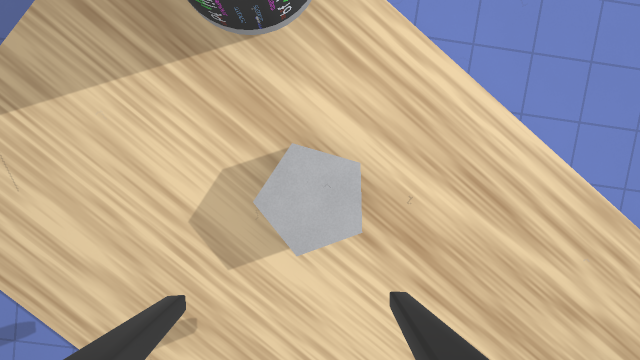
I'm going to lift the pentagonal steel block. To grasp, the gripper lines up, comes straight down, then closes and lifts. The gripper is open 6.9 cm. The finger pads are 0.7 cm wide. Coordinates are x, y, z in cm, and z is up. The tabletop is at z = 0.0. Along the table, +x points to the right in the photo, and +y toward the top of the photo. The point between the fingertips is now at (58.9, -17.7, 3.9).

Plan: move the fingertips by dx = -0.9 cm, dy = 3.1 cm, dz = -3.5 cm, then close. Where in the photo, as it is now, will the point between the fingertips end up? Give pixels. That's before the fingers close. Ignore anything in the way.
(274, 197)

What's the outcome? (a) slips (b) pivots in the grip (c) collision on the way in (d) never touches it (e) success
c

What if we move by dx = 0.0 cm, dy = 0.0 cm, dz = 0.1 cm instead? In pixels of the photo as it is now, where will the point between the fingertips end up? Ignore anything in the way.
(287, 302)

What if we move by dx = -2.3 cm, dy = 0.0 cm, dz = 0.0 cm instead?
(220, 301)

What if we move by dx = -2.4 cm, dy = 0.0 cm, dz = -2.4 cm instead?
(236, 273)
